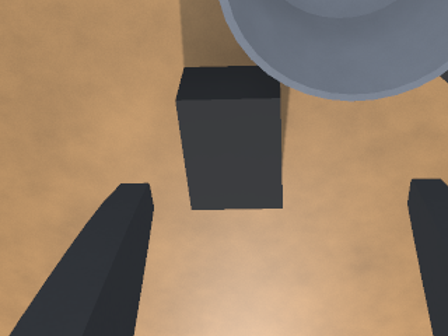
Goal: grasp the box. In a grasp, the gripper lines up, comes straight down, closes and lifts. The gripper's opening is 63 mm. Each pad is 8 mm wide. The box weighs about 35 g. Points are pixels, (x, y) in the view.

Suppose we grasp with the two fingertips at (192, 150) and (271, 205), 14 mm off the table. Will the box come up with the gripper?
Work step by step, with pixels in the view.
Way in: a finger hits the box at (186, 174).
Answer: No
